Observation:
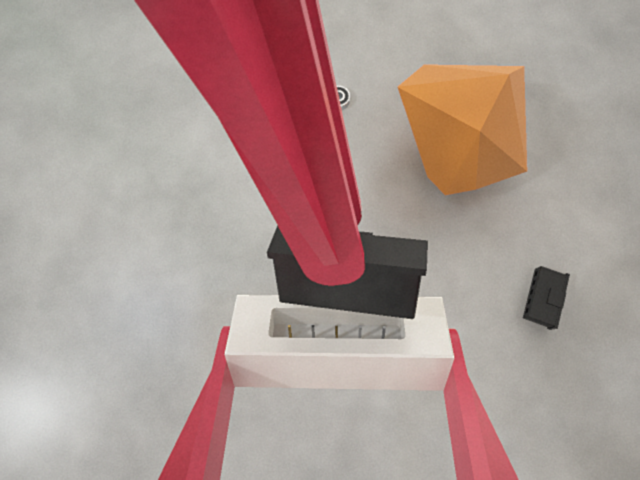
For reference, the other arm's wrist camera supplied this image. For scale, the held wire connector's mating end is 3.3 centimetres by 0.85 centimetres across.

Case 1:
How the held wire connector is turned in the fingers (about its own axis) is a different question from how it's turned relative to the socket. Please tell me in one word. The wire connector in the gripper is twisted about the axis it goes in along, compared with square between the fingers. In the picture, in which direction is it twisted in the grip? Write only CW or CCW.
CW
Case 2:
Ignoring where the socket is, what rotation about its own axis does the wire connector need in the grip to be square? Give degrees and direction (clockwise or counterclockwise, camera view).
10° counterclockwise
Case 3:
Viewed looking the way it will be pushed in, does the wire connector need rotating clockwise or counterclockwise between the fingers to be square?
counterclockwise
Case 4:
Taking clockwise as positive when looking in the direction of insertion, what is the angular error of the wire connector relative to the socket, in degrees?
9°
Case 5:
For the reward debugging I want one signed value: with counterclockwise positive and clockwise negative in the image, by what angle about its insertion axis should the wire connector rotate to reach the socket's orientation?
9°
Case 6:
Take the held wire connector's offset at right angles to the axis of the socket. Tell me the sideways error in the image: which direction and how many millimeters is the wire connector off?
Right, 2.6 mm
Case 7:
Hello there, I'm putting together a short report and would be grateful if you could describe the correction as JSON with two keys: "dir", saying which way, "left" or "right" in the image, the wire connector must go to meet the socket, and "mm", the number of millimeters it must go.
{"dir": "left", "mm": 2.6}
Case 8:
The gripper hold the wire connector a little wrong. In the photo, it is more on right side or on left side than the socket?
Right side
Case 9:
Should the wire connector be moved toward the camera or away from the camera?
toward the camera
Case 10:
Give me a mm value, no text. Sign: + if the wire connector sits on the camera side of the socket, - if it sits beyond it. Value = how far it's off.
-3.2
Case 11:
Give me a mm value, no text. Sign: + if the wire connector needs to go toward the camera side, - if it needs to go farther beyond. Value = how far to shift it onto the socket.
3.2
